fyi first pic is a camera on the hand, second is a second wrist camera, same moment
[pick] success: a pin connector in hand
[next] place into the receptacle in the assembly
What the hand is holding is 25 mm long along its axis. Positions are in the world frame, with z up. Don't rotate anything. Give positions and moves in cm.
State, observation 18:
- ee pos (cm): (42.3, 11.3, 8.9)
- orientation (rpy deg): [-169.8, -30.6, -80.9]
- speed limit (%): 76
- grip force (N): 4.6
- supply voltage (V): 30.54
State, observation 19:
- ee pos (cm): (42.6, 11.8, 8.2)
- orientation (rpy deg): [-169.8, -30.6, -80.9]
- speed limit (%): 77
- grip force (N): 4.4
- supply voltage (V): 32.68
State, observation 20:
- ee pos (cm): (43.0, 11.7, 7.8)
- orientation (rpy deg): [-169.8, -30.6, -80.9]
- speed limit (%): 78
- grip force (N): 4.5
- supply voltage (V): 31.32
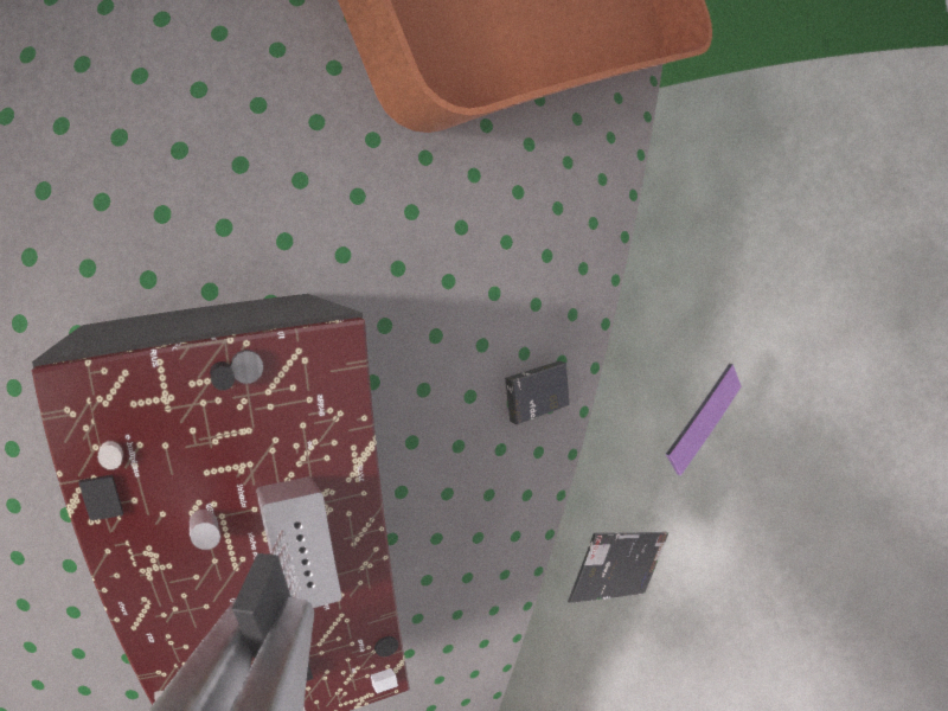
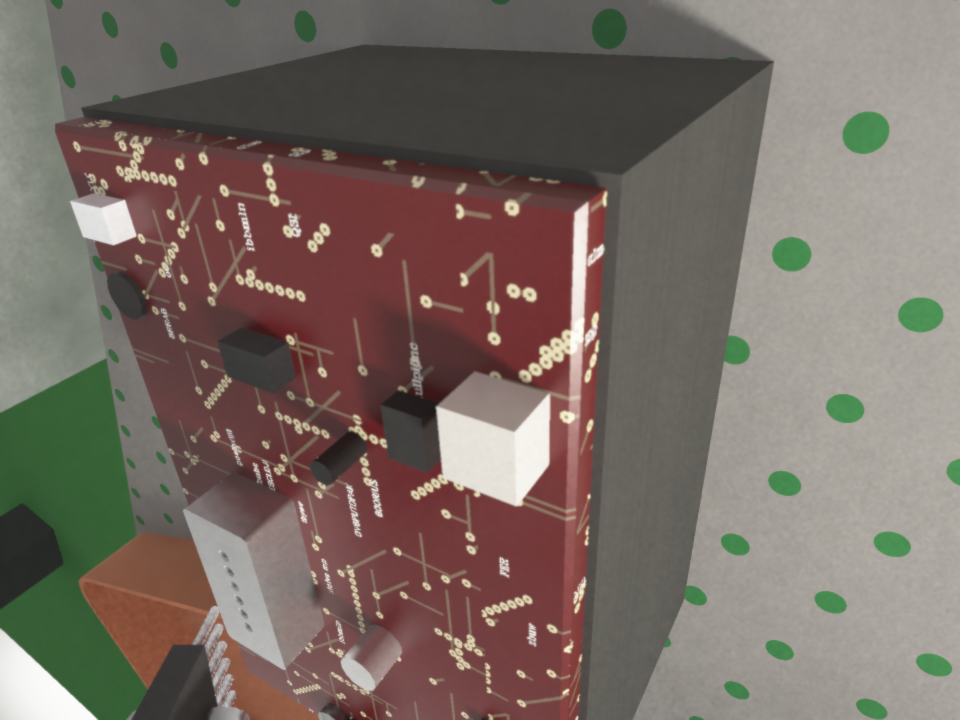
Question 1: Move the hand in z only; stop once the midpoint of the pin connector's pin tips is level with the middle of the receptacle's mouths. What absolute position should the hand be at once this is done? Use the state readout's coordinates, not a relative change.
(43.0, 11.7, 7.1)
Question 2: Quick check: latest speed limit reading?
78%
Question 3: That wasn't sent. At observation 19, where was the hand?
(42.6, 11.8, 8.2)
